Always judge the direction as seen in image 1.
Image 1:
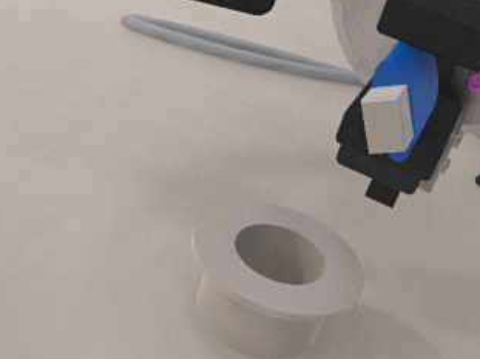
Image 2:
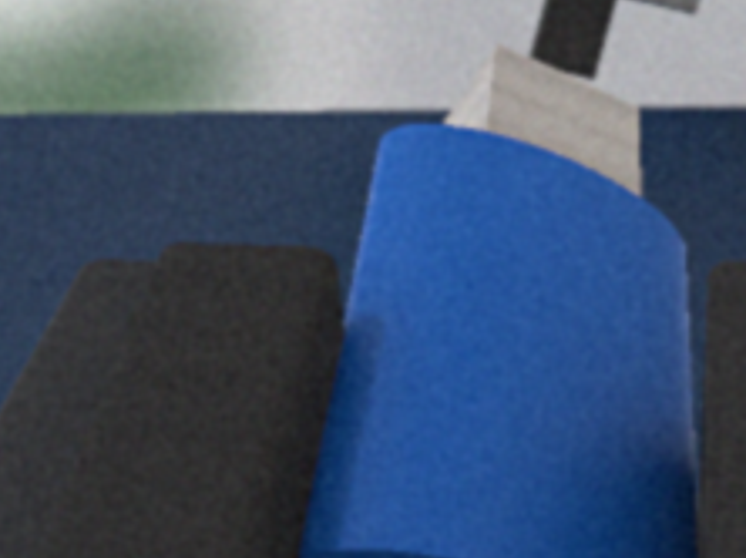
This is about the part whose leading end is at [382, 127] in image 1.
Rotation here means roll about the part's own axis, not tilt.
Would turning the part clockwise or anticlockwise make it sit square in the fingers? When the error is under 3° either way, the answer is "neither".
clockwise
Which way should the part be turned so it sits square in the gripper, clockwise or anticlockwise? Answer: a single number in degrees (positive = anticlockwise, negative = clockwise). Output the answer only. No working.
-29
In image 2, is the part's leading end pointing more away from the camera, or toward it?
away
